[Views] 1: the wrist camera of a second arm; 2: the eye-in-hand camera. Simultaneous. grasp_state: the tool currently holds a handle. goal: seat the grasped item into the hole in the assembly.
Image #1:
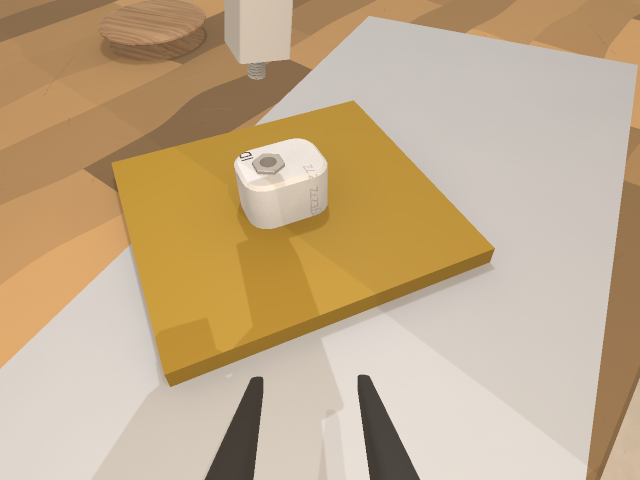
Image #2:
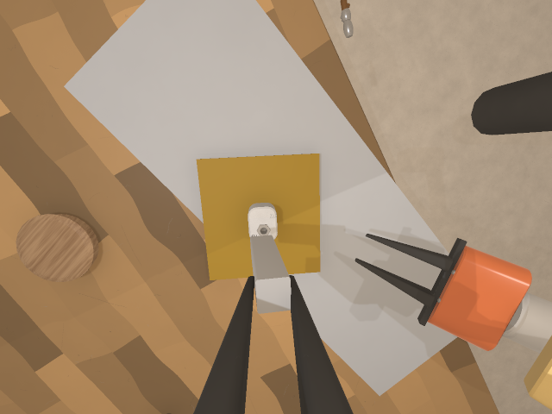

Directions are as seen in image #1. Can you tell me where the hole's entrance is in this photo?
(268, 162)
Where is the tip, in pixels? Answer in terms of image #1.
(256, 75)
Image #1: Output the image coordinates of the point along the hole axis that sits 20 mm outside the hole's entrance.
(264, 127)
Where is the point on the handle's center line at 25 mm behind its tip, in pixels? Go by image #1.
(257, 16)
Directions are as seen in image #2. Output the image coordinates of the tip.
(261, 244)
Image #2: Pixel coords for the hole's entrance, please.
(263, 230)
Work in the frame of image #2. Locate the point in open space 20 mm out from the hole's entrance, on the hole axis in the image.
(264, 236)
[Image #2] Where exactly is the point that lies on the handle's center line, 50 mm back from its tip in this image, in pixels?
(264, 258)
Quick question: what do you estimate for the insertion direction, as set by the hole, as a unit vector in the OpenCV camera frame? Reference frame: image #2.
[-0.07, -0.21, 0.98]
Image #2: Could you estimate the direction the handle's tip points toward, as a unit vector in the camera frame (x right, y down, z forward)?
[-0.12, -0.09, 0.99]
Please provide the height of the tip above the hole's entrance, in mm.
44.0 mm
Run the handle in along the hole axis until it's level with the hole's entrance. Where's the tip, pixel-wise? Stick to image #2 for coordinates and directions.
(260, 230)
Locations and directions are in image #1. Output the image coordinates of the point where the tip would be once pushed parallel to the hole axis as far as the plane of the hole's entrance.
(266, 158)
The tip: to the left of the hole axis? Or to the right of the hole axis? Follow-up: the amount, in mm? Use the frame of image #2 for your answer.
left, 3.5 mm
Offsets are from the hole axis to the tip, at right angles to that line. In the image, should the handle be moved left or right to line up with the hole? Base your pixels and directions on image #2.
Right
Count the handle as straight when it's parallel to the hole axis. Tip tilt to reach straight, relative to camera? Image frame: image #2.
7° toward the camera.
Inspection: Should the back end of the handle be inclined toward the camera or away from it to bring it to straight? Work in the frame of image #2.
The back end should be inclined 7° away from the camera.
